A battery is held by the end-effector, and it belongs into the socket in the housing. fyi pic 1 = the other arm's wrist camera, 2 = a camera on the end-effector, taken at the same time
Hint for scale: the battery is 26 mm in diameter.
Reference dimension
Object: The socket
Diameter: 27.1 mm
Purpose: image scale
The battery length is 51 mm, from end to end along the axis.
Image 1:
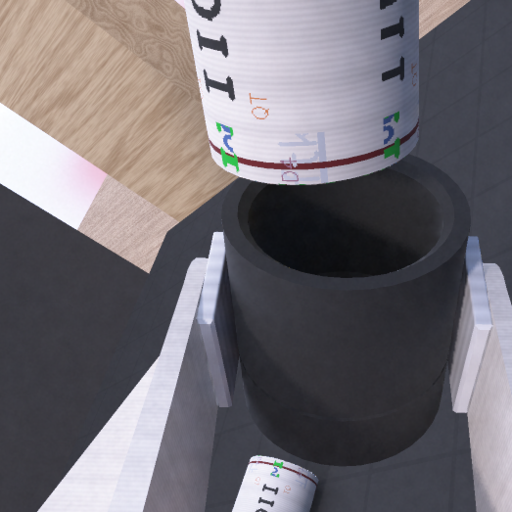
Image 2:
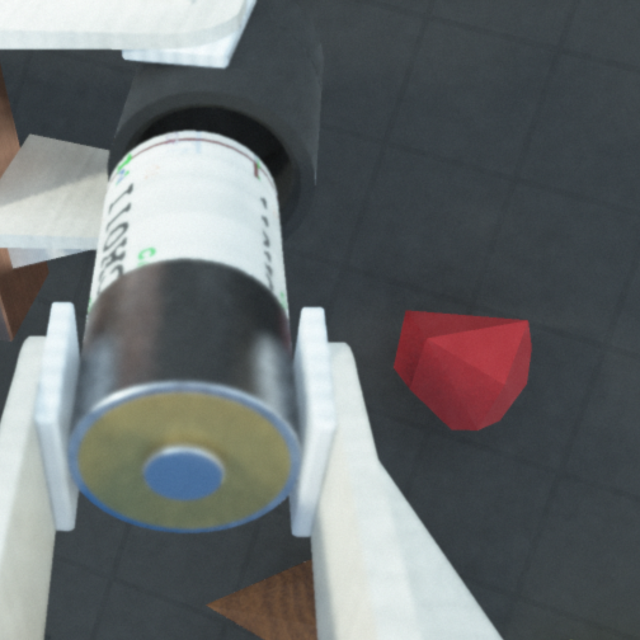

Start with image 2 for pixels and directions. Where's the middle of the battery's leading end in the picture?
(191, 206)
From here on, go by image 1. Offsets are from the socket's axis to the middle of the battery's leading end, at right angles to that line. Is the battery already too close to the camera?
Yes
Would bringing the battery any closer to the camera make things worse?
Yes
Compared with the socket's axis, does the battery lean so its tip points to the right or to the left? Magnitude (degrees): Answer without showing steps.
Right, 4°
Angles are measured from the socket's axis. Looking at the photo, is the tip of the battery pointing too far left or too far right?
It's pointing too far right.
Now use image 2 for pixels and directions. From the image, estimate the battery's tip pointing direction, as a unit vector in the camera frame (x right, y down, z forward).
[0.03, -0.69, 0.73]
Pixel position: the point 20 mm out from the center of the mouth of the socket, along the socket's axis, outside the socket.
(193, 266)
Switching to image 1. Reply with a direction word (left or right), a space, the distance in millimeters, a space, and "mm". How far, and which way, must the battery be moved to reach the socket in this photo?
right 4 mm
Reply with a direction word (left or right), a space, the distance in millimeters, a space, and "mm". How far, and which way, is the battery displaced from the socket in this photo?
left 4 mm
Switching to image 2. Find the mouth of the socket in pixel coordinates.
(209, 183)
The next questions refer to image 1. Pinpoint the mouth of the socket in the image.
(345, 206)
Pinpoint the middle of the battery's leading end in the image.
(314, 140)
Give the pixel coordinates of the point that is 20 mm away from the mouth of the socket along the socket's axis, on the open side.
(348, 68)
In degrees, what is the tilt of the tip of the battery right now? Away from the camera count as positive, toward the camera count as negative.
-7°
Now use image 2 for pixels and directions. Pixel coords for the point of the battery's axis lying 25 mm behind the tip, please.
(188, 316)
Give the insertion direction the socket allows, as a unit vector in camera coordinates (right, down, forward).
[0.15, -0.73, 0.66]
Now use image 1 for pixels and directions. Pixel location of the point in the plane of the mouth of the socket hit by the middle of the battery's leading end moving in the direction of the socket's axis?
(315, 211)
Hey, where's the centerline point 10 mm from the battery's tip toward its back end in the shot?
(307, 60)
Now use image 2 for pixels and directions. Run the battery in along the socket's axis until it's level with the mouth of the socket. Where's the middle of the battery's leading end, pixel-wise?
(200, 162)
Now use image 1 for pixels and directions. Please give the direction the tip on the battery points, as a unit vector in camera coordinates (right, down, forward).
[0.07, 0.83, 0.55]
